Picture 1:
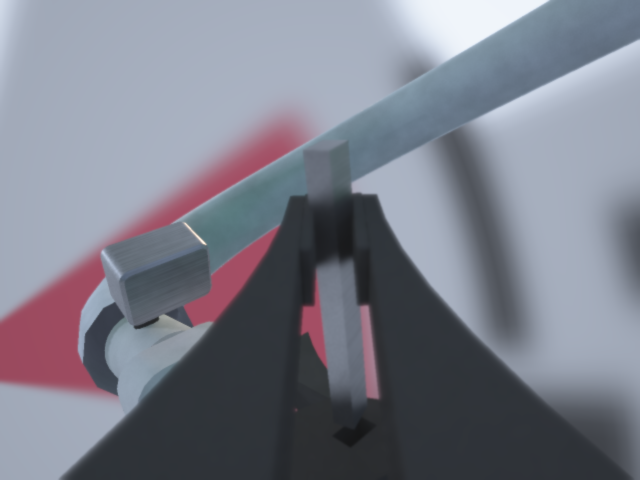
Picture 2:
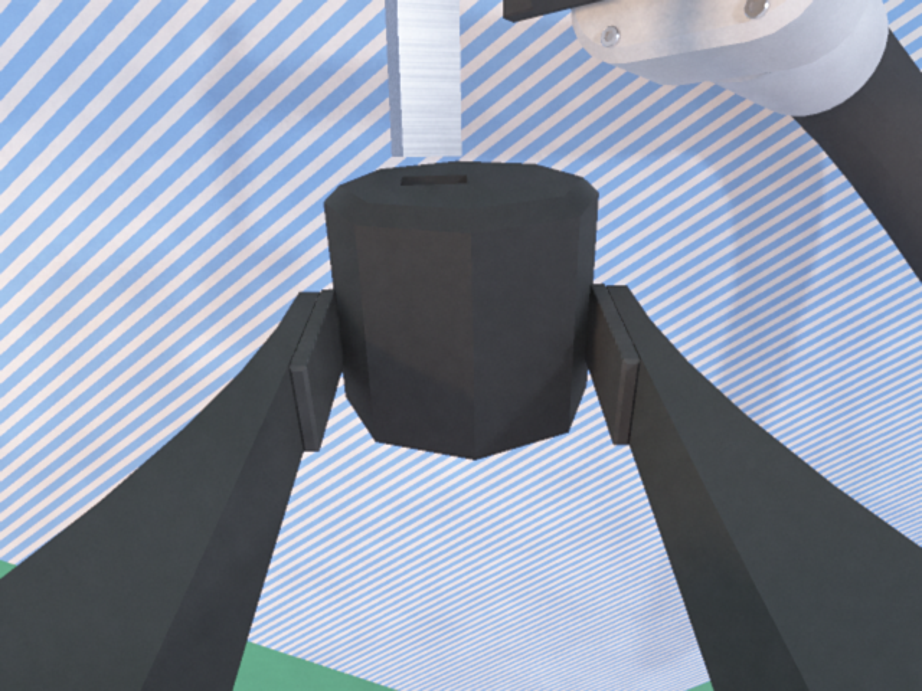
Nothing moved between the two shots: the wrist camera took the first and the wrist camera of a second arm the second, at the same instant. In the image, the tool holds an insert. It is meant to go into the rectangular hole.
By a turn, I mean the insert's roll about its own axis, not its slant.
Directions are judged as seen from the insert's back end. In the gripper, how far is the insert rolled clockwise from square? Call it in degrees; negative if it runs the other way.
26.6
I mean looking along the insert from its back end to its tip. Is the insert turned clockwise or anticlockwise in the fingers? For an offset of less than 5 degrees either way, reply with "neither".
clockwise
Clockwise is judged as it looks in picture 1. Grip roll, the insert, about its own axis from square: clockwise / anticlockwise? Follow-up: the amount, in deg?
clockwise, 26.6 degrees
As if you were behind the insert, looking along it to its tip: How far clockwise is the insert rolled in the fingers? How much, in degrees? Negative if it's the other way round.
26.6
